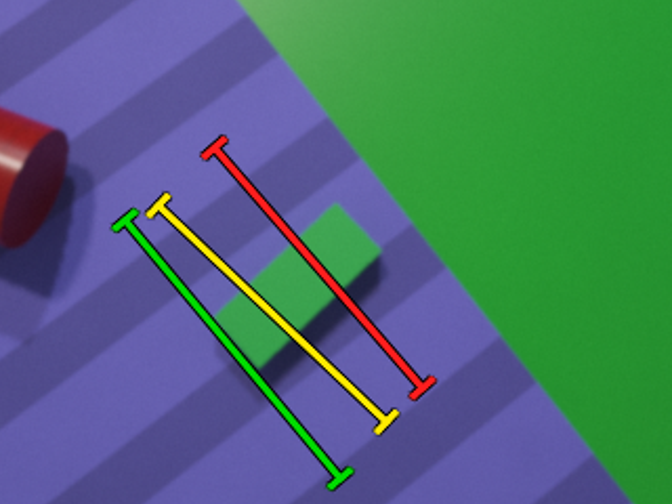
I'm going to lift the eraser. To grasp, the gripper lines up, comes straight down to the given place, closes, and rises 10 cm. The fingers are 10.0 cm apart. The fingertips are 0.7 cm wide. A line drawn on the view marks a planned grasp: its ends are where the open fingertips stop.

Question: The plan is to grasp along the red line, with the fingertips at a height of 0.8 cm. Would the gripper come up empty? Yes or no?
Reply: No
